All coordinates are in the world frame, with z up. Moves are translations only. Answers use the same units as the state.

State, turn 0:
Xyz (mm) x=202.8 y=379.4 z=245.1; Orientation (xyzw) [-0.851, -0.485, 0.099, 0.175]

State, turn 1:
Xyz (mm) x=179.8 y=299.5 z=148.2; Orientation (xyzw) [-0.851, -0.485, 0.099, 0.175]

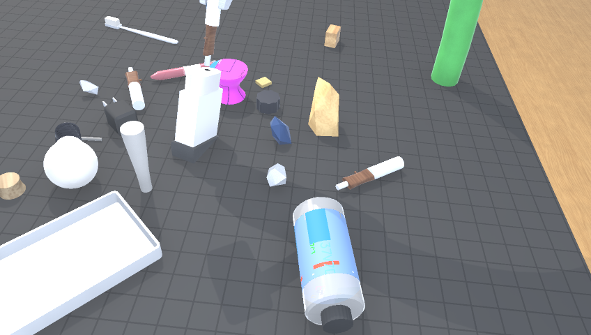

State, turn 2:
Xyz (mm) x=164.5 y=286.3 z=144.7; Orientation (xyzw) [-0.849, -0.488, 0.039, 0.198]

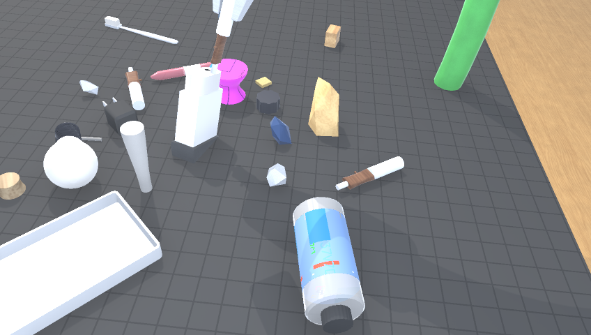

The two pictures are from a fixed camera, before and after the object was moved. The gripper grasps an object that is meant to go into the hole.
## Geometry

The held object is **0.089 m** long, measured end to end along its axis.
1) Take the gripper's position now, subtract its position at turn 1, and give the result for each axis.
x=-15.3 y=-13.2 z=-3.5

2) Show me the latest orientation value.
[-0.849, -0.488, 0.039, 0.198]
